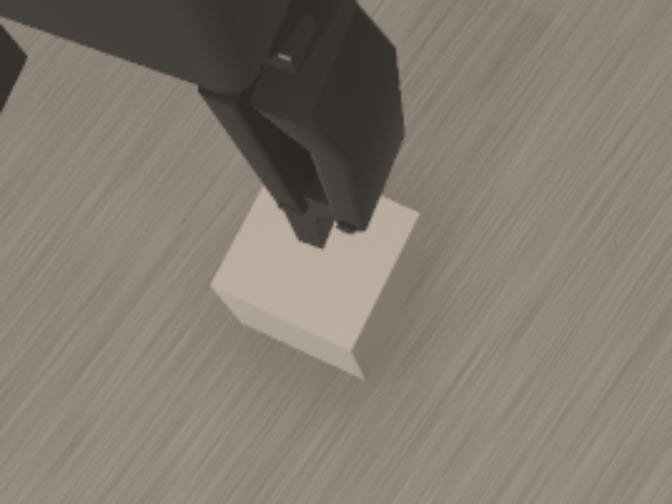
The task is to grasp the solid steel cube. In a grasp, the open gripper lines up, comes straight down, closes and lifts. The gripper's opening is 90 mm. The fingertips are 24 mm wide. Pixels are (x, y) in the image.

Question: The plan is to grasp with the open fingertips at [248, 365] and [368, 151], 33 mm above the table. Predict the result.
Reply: It's held firmly, and lifts cleanly.
